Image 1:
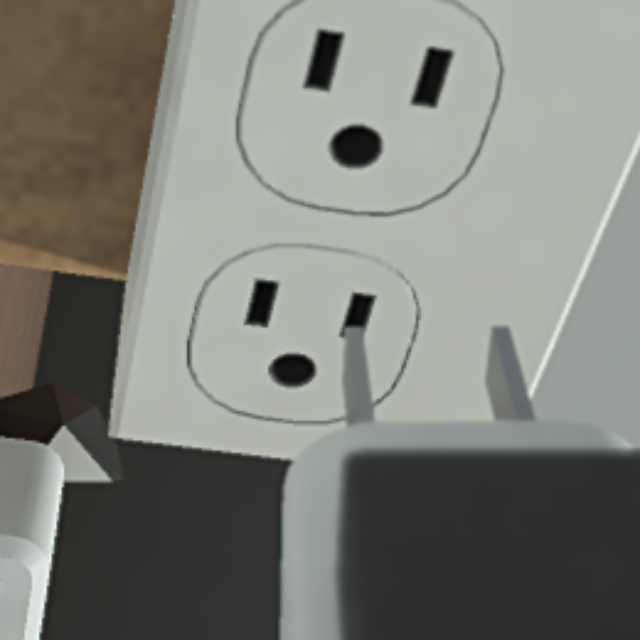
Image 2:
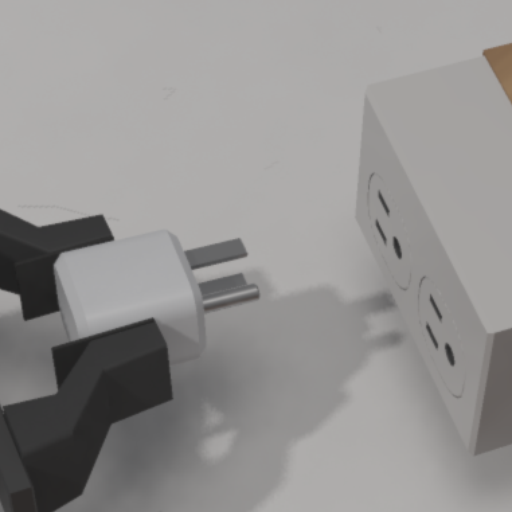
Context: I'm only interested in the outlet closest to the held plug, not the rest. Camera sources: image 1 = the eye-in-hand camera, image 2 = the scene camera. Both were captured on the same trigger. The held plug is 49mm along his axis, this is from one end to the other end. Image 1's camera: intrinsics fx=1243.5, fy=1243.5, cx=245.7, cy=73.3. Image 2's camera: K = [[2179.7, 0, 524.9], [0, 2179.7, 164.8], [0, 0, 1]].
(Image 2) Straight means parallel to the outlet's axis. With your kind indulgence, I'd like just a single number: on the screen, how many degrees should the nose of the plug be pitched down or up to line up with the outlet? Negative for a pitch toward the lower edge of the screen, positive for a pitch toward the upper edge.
+2°
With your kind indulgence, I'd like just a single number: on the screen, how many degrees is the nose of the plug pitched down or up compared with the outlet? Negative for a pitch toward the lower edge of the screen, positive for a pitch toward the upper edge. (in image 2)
-2°
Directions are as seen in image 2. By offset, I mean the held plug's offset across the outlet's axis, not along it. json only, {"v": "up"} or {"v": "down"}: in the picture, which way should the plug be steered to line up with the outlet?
{"v": "up"}
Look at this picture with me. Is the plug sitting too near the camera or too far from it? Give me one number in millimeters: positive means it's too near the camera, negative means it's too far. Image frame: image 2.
+3.9 mm
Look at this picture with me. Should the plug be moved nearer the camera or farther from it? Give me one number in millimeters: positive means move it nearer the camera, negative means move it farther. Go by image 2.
-3.9 mm
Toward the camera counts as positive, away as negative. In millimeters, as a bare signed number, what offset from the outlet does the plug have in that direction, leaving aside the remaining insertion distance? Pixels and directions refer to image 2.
3.9
